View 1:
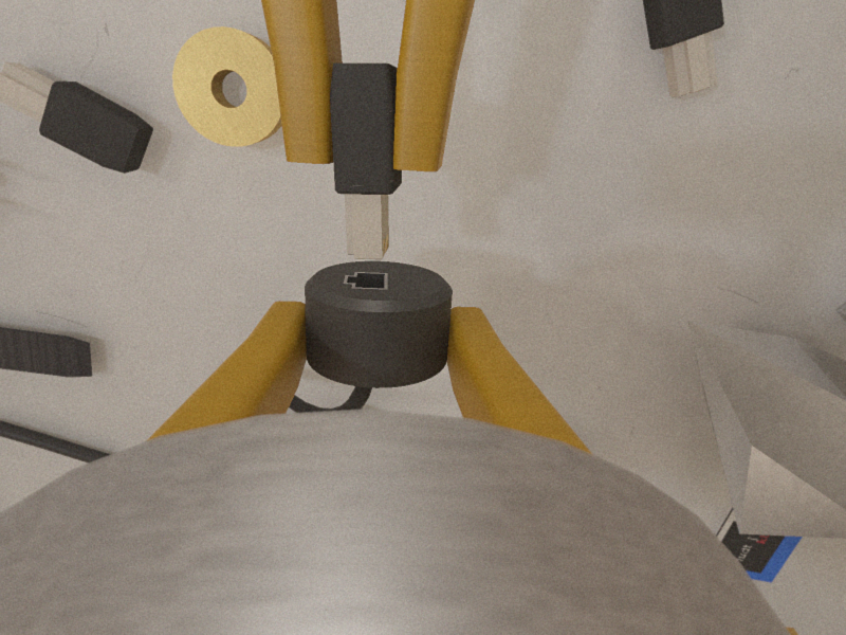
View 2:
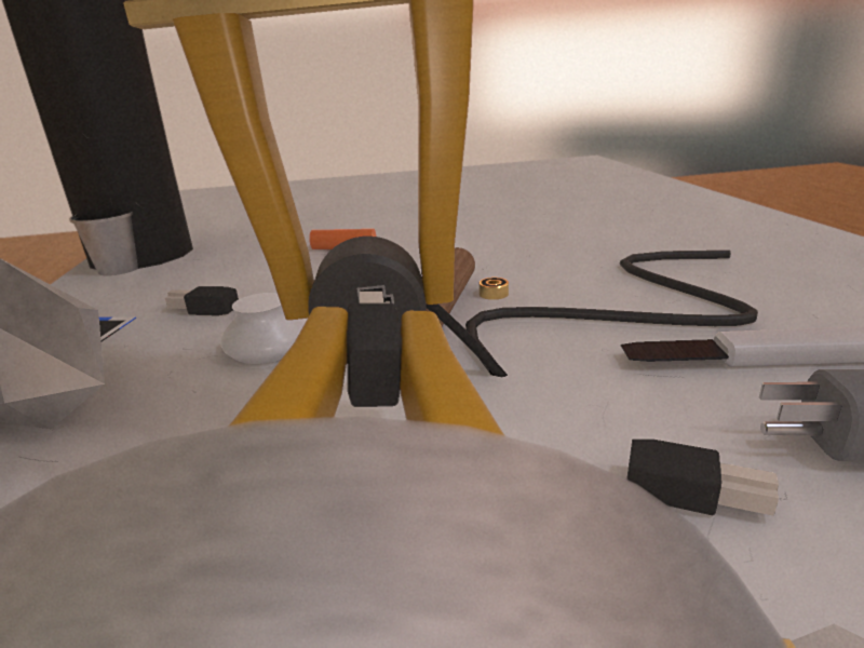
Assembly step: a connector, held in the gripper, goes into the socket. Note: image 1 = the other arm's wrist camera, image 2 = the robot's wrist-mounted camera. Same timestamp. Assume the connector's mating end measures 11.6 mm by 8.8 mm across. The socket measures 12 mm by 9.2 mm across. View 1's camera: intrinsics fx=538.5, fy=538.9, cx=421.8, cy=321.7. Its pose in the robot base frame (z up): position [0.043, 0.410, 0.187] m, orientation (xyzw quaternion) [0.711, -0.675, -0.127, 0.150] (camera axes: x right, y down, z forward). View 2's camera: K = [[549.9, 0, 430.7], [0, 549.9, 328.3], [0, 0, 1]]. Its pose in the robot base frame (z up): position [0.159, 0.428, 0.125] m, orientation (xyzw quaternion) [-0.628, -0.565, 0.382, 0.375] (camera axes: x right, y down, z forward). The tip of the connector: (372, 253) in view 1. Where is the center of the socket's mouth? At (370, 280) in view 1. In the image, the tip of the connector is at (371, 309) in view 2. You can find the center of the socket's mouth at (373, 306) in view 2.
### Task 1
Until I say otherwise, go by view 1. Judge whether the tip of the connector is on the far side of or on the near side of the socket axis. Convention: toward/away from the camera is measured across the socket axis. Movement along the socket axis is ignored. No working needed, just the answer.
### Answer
Near side

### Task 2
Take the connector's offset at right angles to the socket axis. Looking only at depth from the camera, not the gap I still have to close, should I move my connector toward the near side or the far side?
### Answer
Toward the far side.

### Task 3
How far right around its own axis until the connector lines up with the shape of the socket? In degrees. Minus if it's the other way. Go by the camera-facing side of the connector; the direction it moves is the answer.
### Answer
+8

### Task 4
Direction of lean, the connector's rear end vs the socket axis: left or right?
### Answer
Left

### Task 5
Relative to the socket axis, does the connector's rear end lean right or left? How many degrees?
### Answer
Left, 3°

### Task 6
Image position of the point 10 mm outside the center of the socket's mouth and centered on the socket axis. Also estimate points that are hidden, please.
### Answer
(371, 240)

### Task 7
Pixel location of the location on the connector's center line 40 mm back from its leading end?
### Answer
(366, 68)

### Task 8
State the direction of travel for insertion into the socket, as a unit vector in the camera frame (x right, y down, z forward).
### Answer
[-0.06, 0.93, 0.37]

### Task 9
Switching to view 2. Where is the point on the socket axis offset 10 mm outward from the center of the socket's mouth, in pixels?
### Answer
(373, 320)

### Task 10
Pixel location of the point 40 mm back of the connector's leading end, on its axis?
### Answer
(374, 378)

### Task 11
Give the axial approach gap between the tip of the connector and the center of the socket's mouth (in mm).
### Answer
8 mm

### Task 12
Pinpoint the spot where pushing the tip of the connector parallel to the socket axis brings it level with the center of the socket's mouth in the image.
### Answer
(371, 299)

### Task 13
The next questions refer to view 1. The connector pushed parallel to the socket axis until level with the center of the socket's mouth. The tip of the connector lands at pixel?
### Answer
(371, 283)
